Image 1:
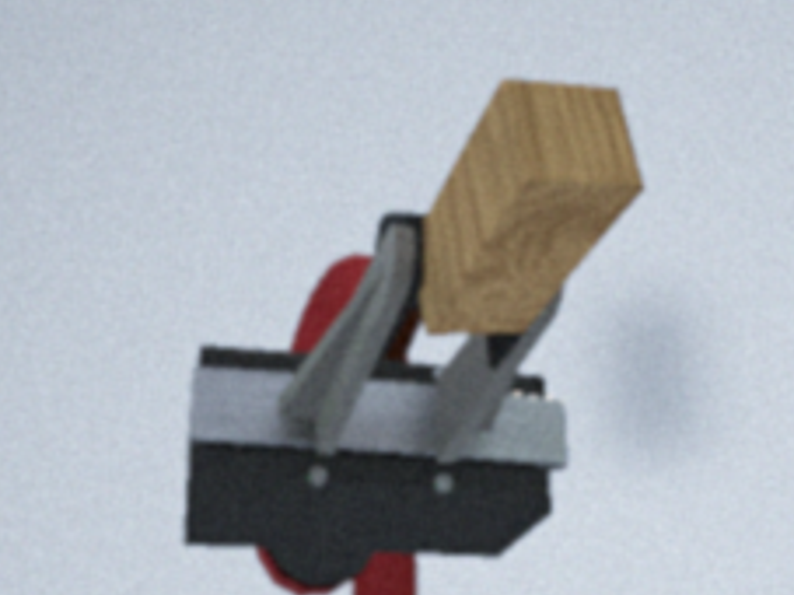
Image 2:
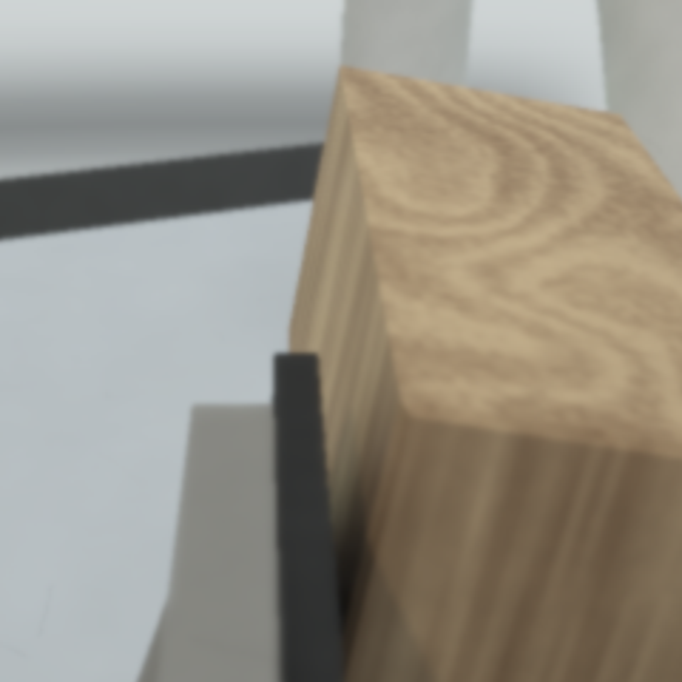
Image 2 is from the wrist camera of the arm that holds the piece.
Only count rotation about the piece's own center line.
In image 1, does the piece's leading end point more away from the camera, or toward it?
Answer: Toward
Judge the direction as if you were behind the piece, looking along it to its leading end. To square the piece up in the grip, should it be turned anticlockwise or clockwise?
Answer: Anticlockwise
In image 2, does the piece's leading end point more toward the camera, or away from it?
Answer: Away
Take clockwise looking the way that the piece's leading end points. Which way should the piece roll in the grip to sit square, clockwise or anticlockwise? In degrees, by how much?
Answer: 10 degrees anticlockwise
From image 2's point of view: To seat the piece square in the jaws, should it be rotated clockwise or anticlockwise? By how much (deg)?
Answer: 10 degrees anticlockwise
